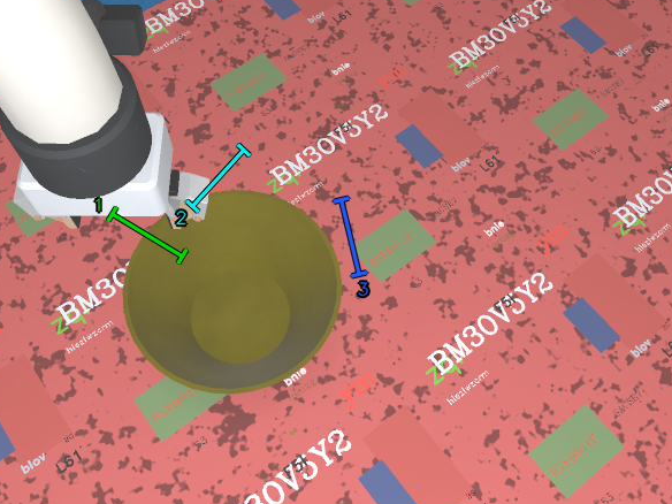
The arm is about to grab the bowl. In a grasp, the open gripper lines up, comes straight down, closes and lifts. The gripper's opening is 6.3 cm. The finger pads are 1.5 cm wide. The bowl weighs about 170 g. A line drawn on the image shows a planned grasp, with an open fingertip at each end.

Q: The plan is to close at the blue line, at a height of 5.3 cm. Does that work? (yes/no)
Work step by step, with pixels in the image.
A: Open fingertips: (341, 199) and (359, 274)
Way in: clear.
Between the pads: nothing. They close 0.8 cm to the side of it.
Answer: no
